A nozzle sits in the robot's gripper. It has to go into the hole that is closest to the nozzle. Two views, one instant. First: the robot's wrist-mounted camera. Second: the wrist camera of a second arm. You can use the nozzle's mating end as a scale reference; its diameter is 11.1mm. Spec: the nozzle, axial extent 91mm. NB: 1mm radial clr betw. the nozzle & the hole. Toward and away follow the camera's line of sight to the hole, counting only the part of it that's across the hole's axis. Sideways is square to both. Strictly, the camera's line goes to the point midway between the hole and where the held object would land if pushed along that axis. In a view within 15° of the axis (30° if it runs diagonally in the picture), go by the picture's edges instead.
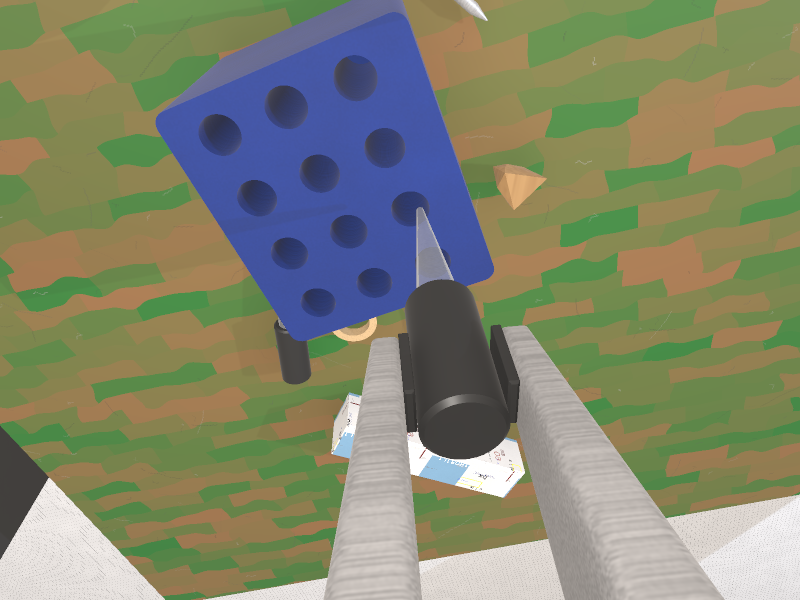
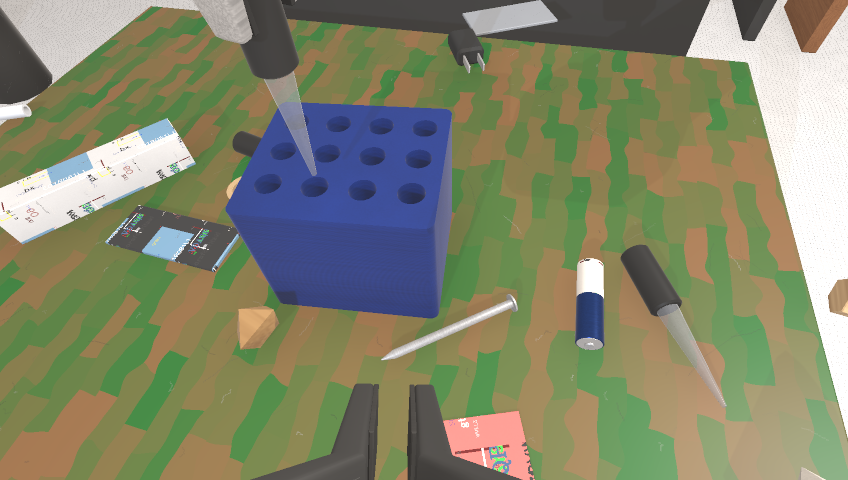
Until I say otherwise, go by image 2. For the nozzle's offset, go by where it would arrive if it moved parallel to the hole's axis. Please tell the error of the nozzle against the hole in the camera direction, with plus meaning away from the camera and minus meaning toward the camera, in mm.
-5.8 mm
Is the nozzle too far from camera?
No
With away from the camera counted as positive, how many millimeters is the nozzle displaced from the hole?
-5.8 mm
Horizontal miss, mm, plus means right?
1.7 mm
